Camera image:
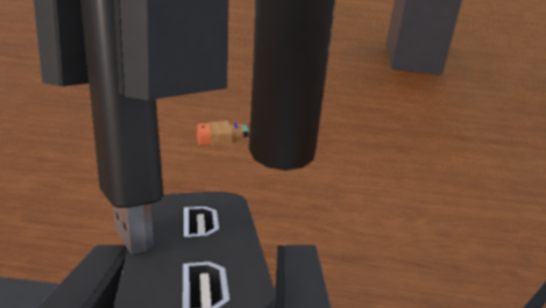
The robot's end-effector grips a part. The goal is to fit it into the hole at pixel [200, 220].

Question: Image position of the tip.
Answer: [135, 240]
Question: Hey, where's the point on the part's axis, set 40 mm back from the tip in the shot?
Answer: [115, 24]
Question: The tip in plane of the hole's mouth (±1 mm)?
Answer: yes
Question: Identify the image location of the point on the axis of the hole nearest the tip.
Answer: [200, 218]
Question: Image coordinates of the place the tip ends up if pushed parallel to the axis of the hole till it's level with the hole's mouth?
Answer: [135, 242]
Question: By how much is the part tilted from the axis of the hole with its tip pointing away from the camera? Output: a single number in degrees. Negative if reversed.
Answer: -1
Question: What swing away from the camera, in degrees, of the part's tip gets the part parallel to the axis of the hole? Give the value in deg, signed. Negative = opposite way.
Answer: 1
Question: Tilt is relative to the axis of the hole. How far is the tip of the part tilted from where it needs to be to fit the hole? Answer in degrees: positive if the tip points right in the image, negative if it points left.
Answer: +2°
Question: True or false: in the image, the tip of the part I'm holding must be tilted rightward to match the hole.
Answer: False
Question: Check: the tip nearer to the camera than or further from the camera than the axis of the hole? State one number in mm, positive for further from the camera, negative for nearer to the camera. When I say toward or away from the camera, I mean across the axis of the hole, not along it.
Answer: -8.6
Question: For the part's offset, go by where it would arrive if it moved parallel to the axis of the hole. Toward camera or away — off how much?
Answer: 8.6 mm toward the camera.
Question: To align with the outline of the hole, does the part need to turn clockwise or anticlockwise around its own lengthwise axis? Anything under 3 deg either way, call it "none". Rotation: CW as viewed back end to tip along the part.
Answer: clockwise
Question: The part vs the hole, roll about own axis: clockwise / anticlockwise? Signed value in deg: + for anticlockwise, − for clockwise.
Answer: 18
